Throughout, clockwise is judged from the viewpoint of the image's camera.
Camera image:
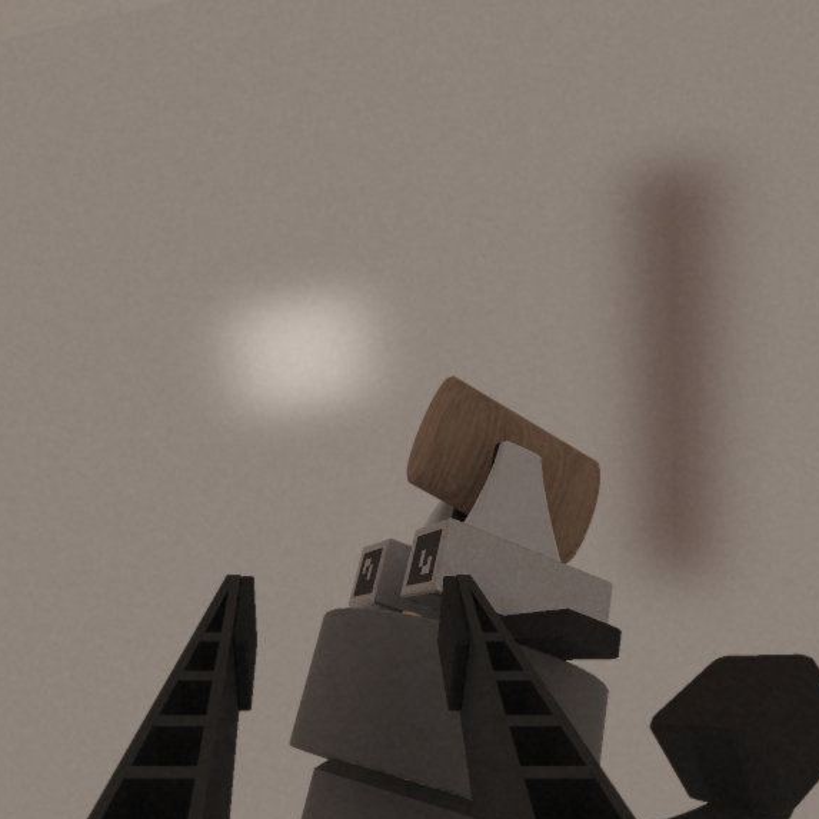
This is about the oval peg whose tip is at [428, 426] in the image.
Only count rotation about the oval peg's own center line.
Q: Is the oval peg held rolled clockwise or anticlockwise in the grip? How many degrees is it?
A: Clockwise, 7 degrees
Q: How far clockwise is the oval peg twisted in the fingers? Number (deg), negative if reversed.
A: 7
